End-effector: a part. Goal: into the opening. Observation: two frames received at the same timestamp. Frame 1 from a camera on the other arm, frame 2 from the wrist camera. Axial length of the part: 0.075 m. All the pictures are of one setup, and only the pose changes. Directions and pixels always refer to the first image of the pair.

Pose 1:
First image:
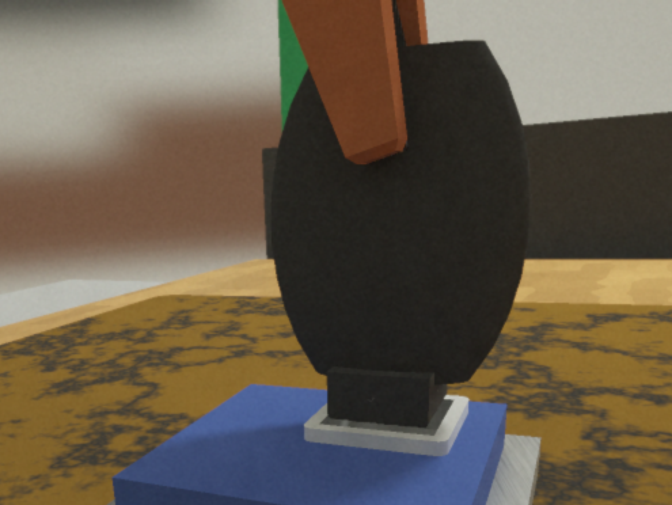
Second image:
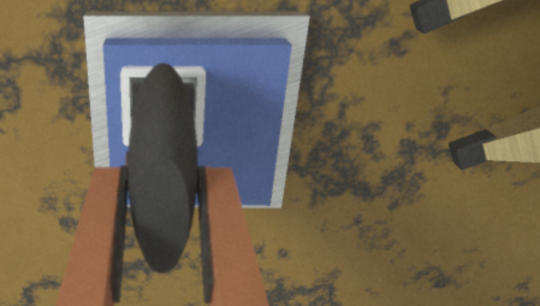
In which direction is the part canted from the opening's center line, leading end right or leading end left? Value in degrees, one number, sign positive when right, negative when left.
0

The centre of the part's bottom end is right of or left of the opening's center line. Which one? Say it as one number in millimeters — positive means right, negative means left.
0.0

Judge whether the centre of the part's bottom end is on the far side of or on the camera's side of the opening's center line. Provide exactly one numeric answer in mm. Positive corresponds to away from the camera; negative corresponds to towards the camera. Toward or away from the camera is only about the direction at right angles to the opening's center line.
0.0

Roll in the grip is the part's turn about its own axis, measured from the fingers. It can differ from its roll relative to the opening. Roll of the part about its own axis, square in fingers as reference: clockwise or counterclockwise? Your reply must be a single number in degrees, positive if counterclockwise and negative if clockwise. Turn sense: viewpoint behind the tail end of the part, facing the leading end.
0
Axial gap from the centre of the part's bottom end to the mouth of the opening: 0.8 mm

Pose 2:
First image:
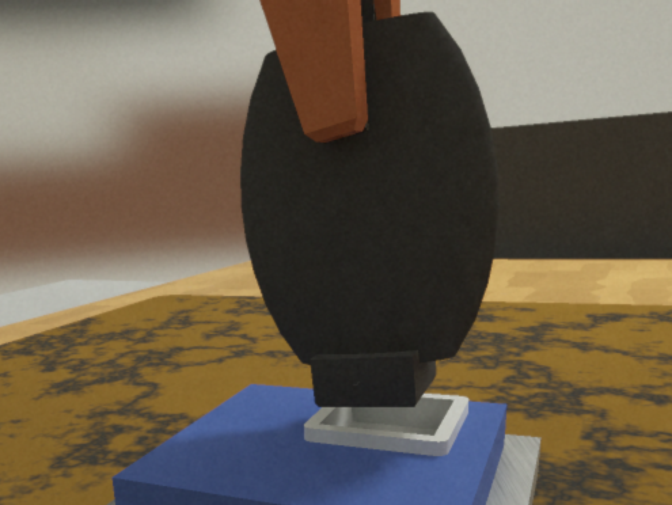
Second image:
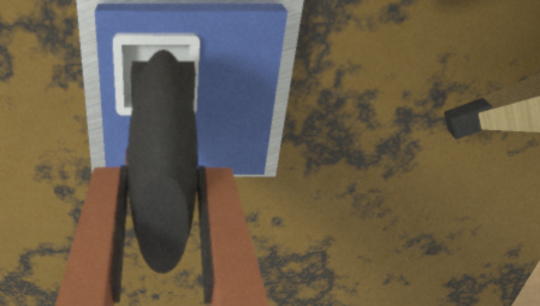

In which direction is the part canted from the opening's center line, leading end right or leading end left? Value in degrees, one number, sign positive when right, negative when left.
5

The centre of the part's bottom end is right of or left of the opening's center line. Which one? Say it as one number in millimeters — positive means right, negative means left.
-2.5

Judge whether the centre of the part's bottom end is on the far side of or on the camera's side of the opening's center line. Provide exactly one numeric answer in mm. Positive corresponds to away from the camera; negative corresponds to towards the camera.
-2.1

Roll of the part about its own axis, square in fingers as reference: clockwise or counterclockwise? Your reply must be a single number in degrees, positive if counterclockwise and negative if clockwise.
0
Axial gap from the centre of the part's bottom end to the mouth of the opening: 5.2 mm

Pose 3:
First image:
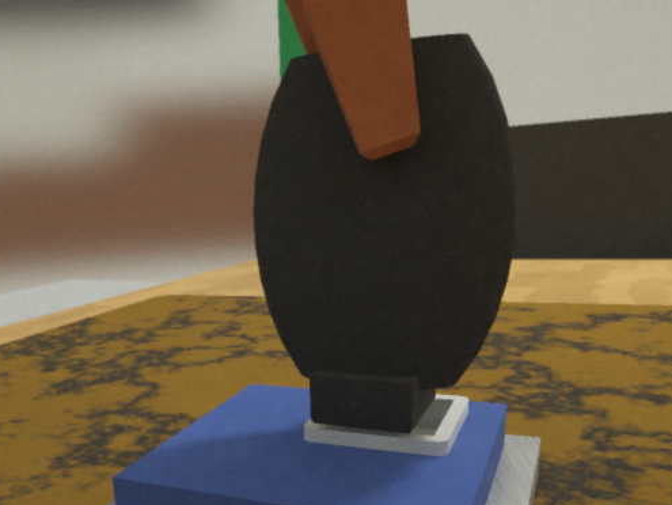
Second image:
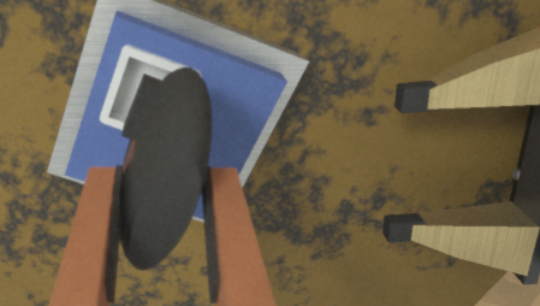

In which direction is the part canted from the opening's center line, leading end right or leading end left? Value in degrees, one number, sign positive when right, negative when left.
0

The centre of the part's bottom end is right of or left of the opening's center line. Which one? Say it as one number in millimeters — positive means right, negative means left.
-3.2

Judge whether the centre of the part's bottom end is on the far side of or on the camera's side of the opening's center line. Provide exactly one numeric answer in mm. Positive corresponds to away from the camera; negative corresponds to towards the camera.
-4.5

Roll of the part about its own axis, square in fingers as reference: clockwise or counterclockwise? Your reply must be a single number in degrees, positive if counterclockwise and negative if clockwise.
-22
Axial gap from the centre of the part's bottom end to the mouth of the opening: 1.3 mm

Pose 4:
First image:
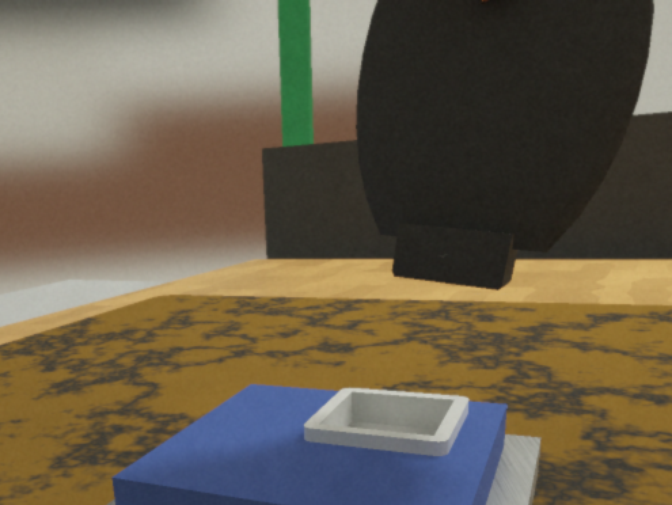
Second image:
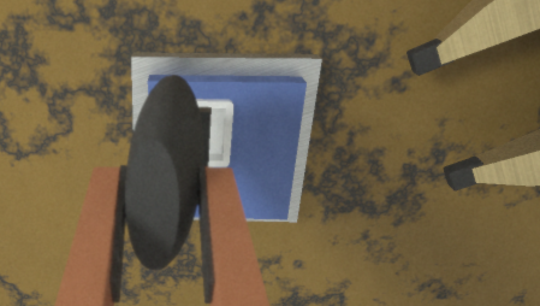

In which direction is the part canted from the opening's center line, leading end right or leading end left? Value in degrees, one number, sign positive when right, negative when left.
-8

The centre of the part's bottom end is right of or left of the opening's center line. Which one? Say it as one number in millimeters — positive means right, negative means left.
13.3

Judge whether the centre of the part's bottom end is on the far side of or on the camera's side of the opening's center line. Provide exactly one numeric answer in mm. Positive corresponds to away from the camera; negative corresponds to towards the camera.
4.4

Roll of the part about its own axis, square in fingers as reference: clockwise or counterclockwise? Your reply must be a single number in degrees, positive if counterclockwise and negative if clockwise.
-1
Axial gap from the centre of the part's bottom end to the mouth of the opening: 29.5 mm

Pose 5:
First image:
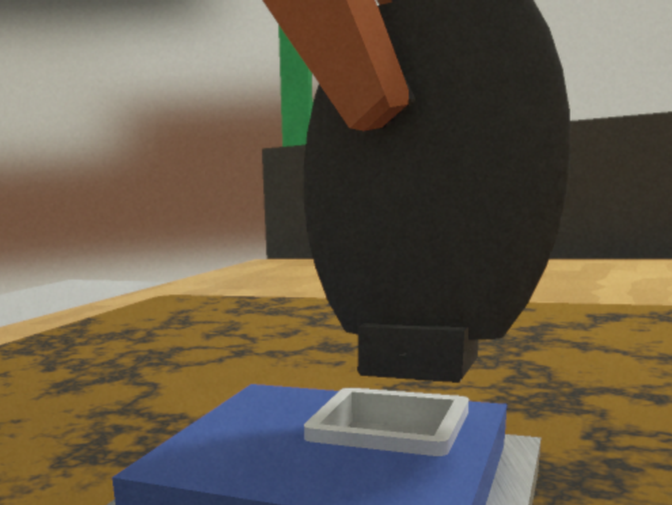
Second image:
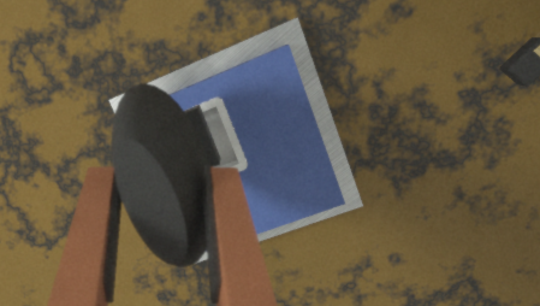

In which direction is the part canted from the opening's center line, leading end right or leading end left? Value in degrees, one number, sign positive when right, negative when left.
-1

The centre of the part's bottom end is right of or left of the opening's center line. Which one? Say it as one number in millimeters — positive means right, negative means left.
6.6

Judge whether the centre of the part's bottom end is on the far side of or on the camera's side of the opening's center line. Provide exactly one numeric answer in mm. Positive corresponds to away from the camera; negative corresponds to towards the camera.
2.1

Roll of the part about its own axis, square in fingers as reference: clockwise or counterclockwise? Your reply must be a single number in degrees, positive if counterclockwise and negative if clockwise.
23
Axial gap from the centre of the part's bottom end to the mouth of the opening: 9.8 mm
